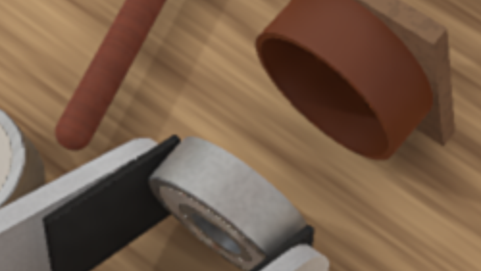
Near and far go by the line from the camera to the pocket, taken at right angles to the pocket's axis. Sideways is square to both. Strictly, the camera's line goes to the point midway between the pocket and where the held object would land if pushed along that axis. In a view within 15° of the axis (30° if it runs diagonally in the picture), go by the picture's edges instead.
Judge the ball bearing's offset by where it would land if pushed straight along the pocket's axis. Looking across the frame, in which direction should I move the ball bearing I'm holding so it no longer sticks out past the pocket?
To the left.
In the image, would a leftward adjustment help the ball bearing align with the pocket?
Yes
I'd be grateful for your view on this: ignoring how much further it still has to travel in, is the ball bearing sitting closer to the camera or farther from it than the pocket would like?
farther
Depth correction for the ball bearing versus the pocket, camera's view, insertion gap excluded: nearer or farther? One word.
nearer
